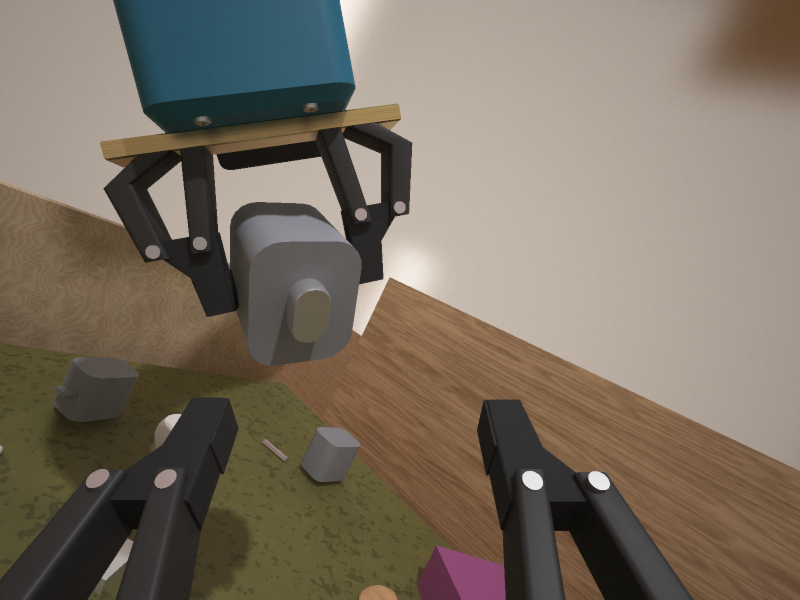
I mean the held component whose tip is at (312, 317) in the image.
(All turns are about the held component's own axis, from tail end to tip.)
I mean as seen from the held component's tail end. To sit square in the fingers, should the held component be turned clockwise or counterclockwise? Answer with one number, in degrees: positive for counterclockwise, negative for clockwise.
-15
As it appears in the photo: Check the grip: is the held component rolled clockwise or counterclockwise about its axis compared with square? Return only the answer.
clockwise
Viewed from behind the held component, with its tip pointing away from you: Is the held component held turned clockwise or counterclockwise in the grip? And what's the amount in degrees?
15° counterclockwise
